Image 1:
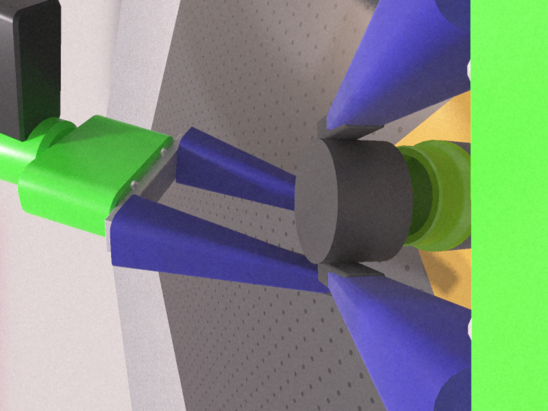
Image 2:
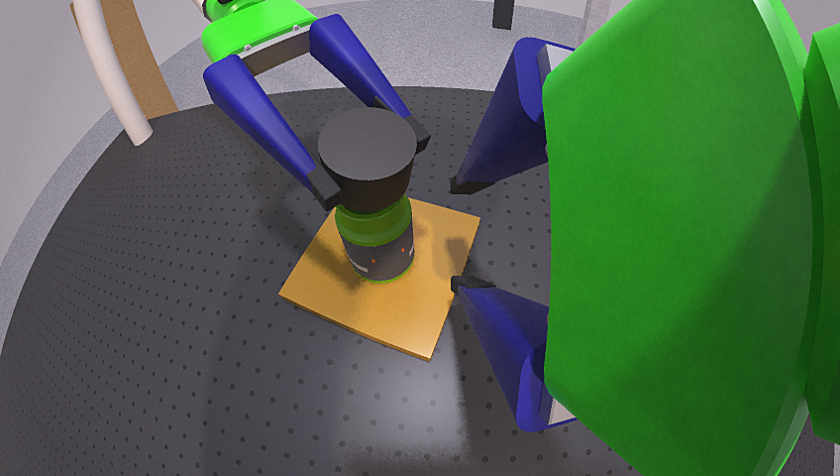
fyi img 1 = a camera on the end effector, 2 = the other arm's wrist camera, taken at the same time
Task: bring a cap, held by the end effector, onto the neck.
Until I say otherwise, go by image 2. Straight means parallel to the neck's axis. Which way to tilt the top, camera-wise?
Away from the camera.
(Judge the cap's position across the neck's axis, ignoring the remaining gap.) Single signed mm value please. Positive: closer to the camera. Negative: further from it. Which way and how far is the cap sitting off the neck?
-2.0
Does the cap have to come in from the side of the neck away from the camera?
Yes
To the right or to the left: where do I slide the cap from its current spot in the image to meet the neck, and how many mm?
To the left, 1.2 mm
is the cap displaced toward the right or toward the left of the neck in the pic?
toward the right
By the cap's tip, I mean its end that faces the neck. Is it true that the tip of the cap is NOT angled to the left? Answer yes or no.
no
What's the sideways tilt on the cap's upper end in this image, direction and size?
Right, 7°
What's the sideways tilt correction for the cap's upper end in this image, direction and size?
Left, 7°
